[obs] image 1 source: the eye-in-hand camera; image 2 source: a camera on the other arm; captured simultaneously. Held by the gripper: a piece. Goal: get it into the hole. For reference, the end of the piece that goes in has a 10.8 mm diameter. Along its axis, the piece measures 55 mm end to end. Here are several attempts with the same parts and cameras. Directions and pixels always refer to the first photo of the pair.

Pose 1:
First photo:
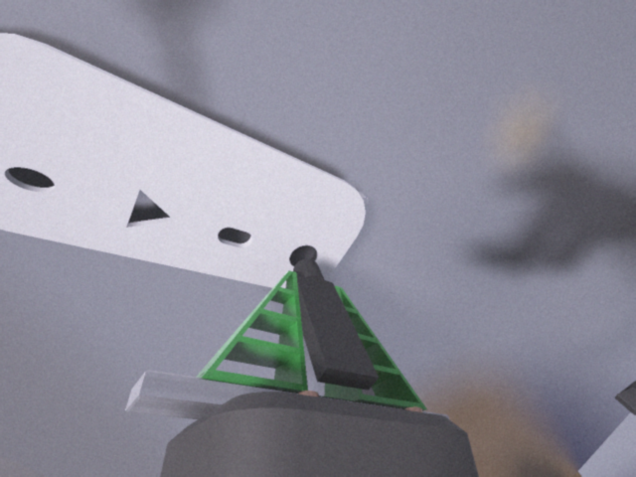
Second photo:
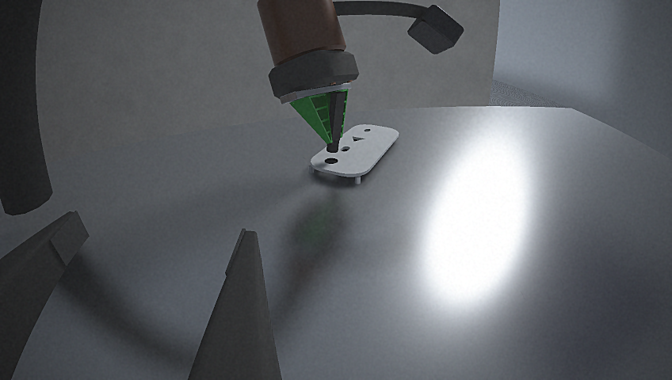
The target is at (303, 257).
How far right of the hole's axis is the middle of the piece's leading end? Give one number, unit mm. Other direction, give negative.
-1.4

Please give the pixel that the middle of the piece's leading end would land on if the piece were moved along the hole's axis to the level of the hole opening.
(299, 255)

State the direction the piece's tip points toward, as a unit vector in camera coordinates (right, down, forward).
[-0.25, -0.48, 0.84]

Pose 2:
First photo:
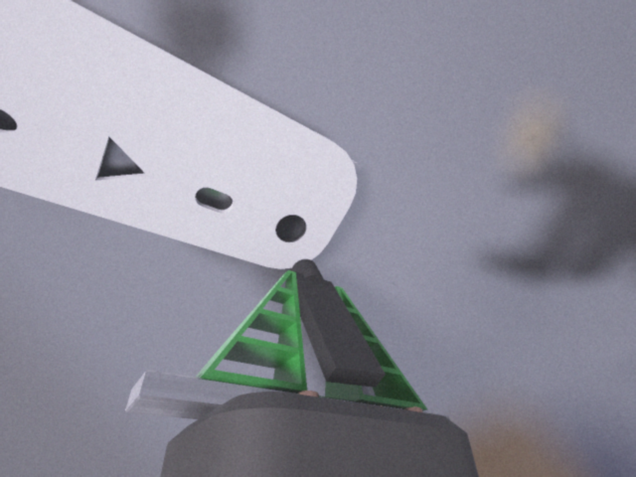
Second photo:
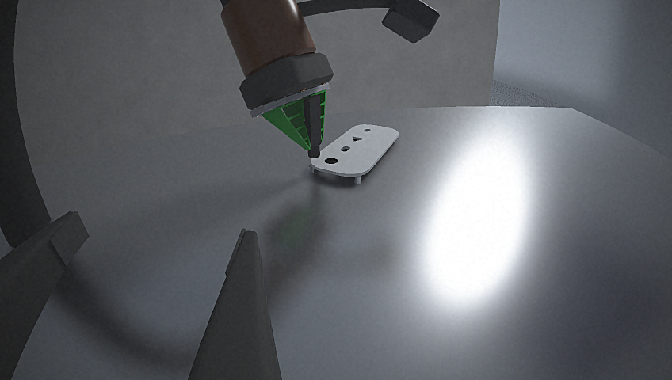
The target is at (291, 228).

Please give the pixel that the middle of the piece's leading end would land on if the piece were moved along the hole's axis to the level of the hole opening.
(299, 260)

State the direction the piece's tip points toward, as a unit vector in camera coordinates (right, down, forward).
[-0.31, -0.48, 0.82]

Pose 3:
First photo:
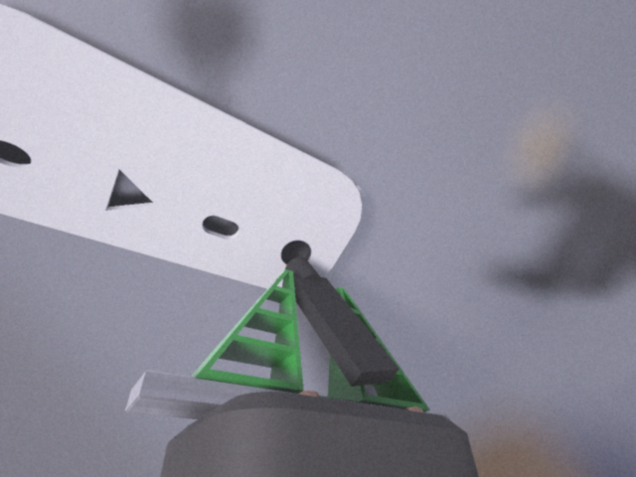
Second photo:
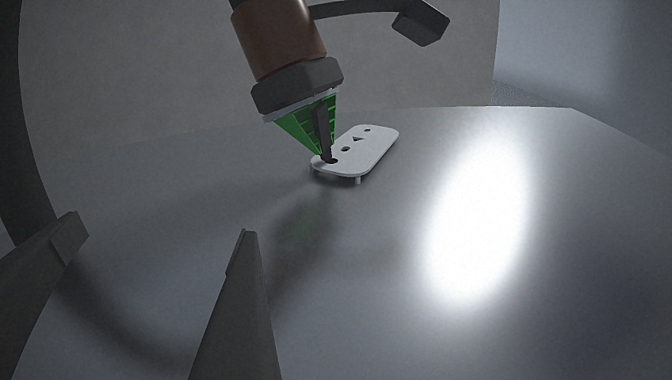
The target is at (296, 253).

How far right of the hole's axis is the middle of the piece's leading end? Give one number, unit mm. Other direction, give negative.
-1.9

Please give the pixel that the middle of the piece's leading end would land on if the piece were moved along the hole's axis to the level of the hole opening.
(294, 263)

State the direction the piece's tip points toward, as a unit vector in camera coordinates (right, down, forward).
[-0.48, -0.53, 0.70]
